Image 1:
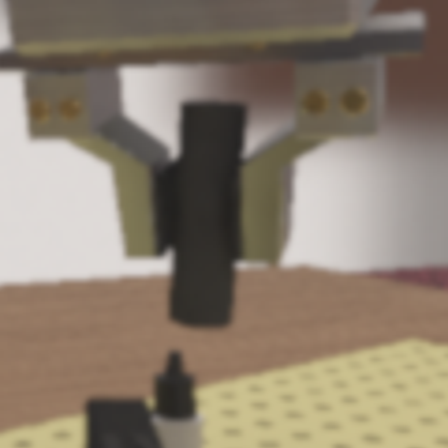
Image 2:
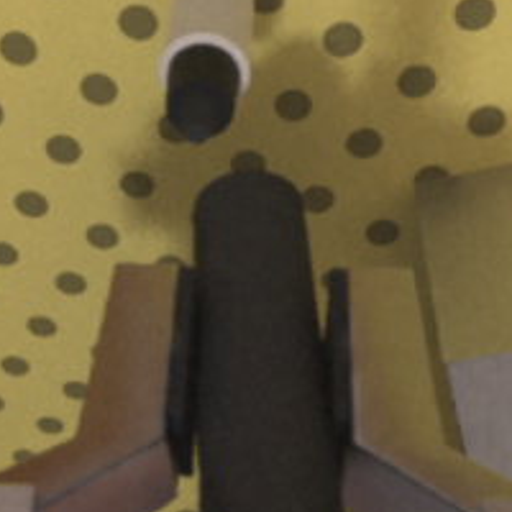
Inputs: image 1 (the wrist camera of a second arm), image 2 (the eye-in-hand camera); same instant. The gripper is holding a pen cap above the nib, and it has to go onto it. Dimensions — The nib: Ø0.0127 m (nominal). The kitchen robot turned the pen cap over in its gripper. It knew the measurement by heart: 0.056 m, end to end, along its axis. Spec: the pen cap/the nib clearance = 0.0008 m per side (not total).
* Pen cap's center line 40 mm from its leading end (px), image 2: [265, 437]

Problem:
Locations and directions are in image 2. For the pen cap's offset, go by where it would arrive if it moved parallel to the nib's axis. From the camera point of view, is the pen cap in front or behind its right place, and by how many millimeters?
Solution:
Behind, 5.8 mm

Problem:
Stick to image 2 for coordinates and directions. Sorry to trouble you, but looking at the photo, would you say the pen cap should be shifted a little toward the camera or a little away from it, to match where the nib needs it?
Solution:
toward
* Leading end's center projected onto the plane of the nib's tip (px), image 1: [199, 358]
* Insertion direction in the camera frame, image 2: [0.04, -0.65, 0.76]
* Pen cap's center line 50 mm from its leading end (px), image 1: [212, 127]
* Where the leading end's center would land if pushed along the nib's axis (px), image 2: [250, 168]

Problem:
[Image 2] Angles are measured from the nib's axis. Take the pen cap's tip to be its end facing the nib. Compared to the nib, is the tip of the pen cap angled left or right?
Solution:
Left.

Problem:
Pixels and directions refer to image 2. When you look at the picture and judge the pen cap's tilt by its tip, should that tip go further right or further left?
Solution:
The tip should go further right.

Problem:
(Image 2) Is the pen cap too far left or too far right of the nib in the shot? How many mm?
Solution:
Right, 9.0 mm
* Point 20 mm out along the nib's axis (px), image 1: [175, 277]
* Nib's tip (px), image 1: [174, 350]
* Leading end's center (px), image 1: [199, 319]
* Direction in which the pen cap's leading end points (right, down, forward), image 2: [-0.04, -0.73, 0.69]

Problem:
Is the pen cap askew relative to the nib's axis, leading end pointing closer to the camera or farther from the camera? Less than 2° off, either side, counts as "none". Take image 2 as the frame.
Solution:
Closer

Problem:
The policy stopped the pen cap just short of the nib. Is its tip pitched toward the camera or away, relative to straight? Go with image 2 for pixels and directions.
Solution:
Its tip is pitched toward the camera.
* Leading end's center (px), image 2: [248, 209]
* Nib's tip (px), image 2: [196, 134]
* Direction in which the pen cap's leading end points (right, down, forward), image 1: [-0.02, 0.98, 0.22]
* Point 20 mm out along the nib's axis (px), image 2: [186, 215]

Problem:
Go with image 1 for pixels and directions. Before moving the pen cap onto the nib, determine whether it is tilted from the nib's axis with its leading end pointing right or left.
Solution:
Left

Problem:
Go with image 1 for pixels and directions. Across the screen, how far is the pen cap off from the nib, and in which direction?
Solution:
6.6 mm to the right

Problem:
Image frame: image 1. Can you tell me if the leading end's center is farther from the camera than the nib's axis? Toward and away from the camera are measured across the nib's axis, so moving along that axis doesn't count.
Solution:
No

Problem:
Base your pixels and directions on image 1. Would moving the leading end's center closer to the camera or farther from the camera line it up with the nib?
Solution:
Farther
